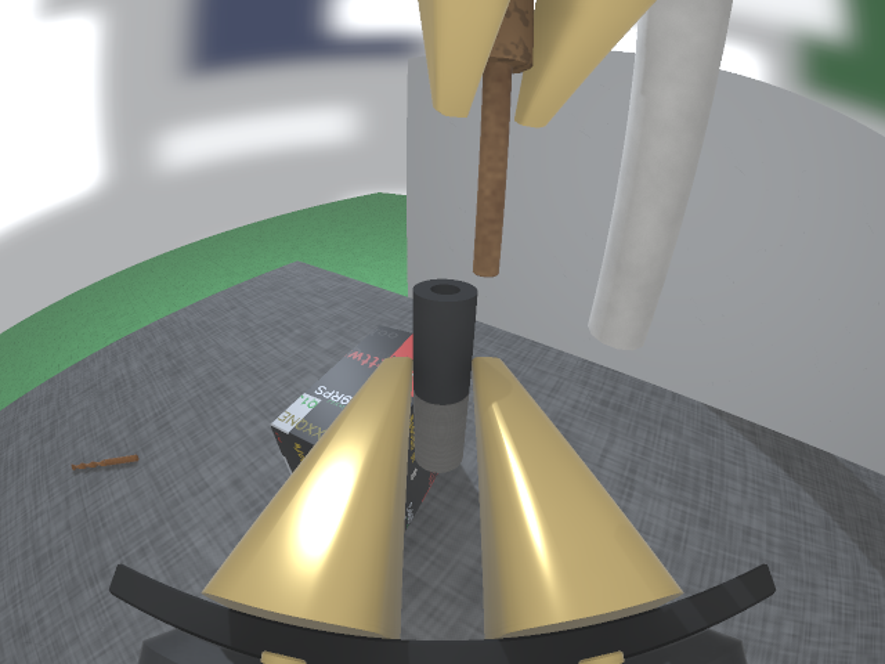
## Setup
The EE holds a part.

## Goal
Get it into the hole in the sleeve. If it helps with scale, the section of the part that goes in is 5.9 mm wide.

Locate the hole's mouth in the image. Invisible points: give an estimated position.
(445, 289)

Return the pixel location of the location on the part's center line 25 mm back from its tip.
(493, 161)

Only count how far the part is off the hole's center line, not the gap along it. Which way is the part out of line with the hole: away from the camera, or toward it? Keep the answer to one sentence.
It is out of line away from the camera.

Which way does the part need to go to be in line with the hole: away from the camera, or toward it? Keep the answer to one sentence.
It needs to go toward the camera.

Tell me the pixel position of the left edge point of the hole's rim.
(430, 288)

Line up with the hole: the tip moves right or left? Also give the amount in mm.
8.5 mm left

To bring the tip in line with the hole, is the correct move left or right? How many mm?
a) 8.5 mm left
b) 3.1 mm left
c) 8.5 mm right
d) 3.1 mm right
a

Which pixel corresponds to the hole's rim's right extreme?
(460, 290)

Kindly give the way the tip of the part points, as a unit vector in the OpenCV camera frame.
[-0.03, 0.89, 0.46]

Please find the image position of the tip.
(485, 273)

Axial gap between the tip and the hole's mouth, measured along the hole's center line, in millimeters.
1.9 mm

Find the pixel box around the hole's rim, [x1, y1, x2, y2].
[430, 284, 460, 294]

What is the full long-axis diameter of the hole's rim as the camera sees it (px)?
30

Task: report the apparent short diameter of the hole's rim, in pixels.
10
